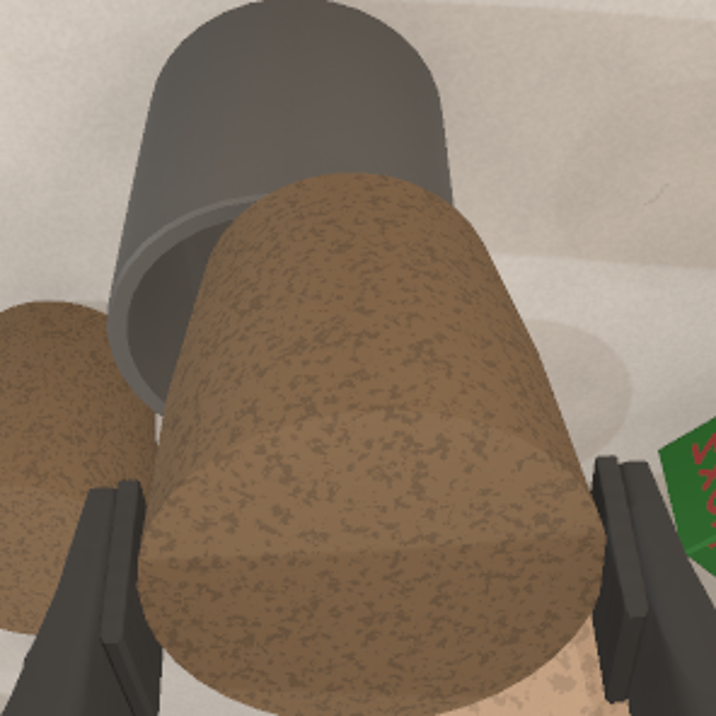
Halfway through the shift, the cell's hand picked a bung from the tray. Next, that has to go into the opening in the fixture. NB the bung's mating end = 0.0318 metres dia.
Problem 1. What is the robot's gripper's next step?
Swing the bung's tail end 7° away from the camera, pivoting on its leading end. Move the bung 6 mm left and 8 mm away from the camera. Then slide it straight in.
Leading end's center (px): [348, 301]
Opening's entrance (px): [286, 340]
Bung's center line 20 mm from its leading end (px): [361, 445]
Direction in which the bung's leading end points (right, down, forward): [-0.12, -0.59, 0.80]
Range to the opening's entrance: 12.2 cm
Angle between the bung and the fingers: 7°
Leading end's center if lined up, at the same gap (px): [286, 362]
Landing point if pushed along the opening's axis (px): [348, 280]
